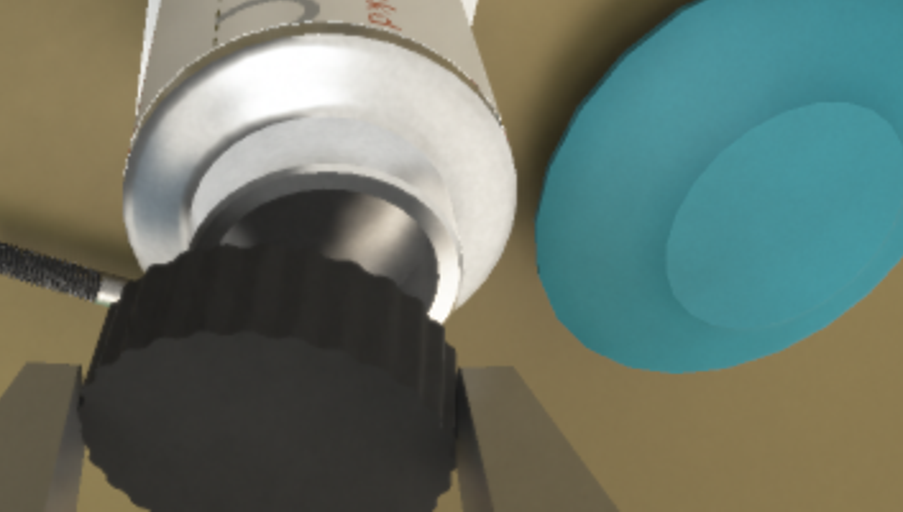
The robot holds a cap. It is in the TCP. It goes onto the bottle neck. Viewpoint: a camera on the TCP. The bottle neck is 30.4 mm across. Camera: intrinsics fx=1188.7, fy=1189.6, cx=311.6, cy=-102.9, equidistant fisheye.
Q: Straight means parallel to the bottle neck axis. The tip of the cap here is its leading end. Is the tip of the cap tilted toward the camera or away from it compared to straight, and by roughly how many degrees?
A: Toward the camera, 7.9°
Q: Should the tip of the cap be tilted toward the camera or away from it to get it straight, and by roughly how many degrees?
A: Away from the camera, 7.9°
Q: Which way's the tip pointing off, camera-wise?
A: Toward the camera.
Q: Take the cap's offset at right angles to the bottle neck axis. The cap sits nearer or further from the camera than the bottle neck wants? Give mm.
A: Further, 3.4 mm.
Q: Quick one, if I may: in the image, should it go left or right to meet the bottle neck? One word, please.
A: right
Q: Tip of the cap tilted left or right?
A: Right
